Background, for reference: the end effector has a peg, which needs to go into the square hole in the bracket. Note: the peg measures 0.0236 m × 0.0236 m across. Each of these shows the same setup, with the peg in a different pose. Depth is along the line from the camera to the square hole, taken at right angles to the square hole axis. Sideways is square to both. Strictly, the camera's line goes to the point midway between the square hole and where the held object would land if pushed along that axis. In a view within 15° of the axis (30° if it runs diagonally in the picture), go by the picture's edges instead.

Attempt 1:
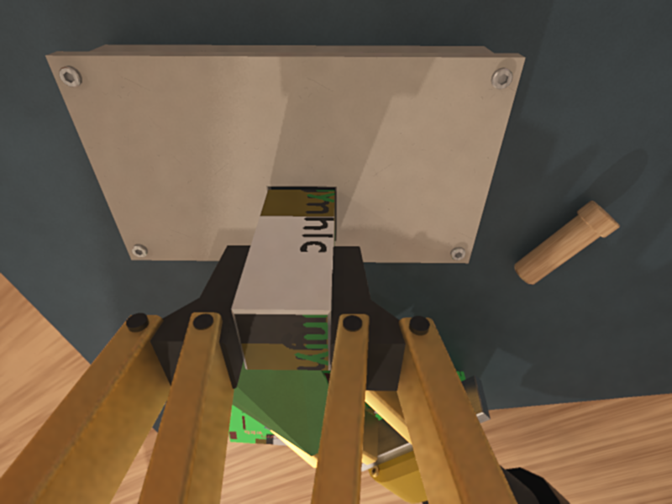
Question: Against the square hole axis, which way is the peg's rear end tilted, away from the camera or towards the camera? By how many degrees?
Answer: 0 degrees

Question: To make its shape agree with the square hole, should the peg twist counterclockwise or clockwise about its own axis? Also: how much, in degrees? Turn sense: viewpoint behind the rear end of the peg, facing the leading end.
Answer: 0 degrees

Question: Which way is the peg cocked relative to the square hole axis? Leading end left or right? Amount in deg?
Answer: 0 degrees

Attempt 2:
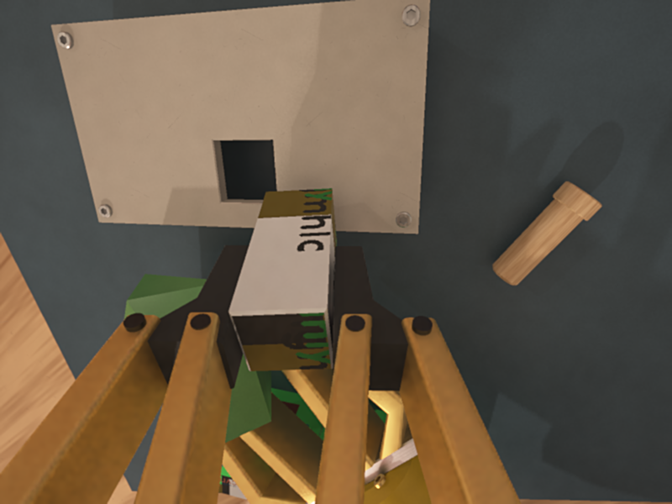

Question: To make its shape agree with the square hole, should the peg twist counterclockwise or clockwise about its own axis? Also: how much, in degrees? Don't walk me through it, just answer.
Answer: 1 degree clockwise

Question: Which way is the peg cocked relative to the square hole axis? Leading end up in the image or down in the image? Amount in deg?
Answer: 21 degrees up

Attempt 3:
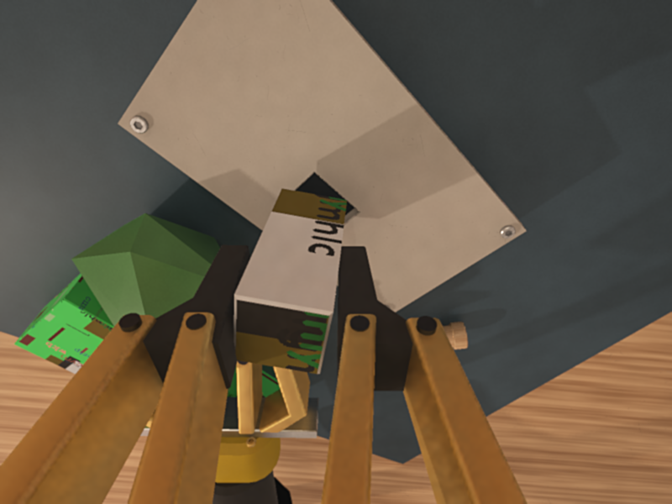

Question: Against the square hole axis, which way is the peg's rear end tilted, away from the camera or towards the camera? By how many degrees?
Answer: 3 degrees towards

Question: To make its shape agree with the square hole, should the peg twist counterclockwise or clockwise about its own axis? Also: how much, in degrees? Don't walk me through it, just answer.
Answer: 36 degrees clockwise

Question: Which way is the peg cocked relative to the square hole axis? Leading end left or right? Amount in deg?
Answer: 4 degrees right

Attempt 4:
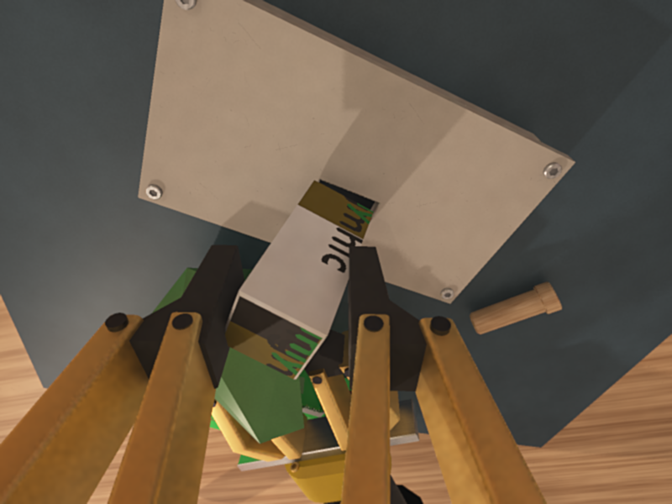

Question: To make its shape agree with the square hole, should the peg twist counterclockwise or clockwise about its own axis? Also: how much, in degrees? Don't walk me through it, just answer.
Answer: 0 degrees

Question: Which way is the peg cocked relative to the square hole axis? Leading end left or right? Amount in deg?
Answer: 15 degrees right

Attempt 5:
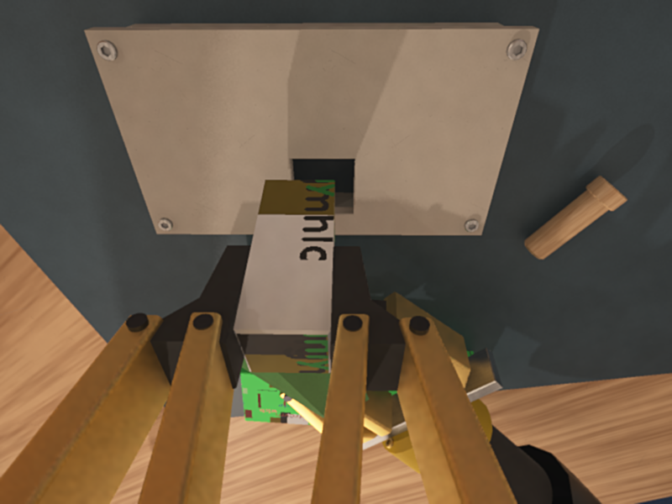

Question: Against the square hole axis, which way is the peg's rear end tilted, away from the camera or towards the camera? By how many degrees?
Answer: 11 degrees away

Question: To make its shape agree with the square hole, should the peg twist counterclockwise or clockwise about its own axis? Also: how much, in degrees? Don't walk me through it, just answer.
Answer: 0 degrees

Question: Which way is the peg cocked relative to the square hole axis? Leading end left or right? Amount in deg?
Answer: 1 degree left

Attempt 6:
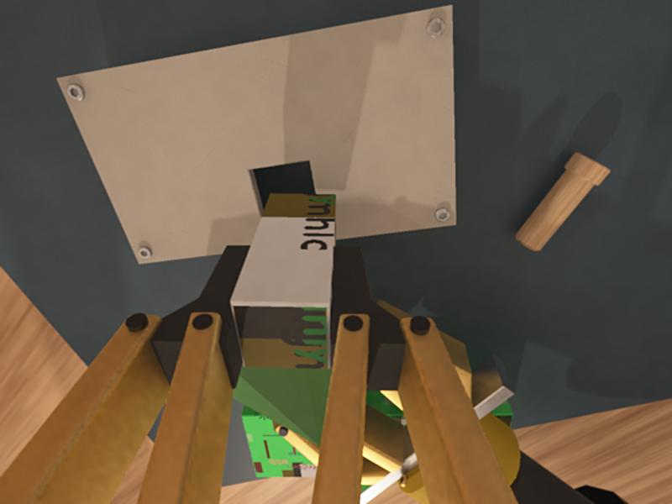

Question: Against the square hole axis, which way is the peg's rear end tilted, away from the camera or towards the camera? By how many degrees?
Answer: 6 degrees away

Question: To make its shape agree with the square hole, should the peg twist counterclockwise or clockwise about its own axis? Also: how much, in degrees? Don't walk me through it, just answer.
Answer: 9 degrees counterclockwise

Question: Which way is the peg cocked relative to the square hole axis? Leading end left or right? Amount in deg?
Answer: 4 degrees left

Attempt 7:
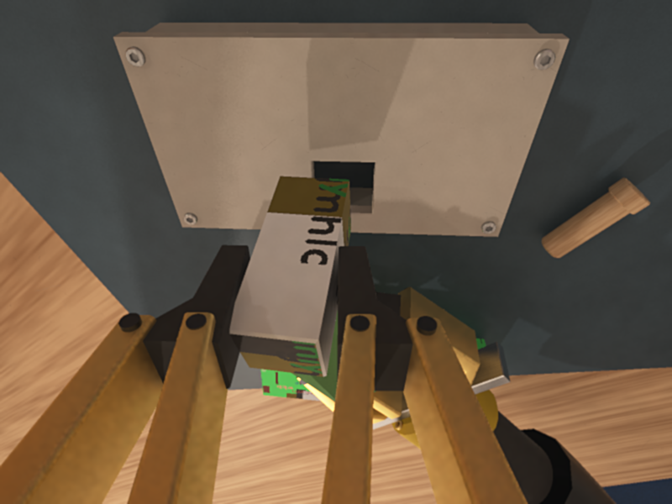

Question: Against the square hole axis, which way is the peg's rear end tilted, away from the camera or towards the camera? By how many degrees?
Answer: 10 degrees away

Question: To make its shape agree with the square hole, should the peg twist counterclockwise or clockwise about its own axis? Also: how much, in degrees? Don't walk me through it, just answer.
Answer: 2 degrees clockwise

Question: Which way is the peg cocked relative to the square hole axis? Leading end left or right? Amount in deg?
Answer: 4 degrees right
